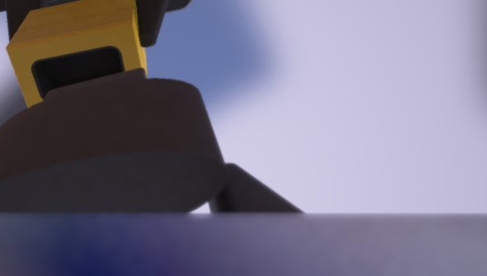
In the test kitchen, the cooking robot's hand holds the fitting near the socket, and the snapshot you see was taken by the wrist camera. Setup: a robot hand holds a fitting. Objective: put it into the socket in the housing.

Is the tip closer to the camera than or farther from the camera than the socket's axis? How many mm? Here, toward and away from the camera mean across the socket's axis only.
closer, 12.8 mm

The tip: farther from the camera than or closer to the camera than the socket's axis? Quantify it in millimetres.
closer, 12.8 mm

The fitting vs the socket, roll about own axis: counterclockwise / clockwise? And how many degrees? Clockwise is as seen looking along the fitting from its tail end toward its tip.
counterclockwise, 3 degrees

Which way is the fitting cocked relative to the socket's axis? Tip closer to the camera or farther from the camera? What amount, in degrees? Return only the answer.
farther, 6 degrees

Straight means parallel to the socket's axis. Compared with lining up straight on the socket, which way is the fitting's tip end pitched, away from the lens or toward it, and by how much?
Away from the lens, 6°

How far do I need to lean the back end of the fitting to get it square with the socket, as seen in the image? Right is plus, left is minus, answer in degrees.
2°

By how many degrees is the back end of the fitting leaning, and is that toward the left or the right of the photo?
2°, toward the left.

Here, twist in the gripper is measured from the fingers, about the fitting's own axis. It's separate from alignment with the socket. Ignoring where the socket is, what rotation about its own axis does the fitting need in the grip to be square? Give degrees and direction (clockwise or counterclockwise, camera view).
14° clockwise
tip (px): (100, 96)
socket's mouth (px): (79, 75)
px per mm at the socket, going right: 2.9
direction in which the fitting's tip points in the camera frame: [-0.01, -0.51, 0.86]
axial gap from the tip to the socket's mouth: 41.8 mm
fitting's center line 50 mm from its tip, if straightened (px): (85, 212)
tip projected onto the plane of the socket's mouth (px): (108, 45)
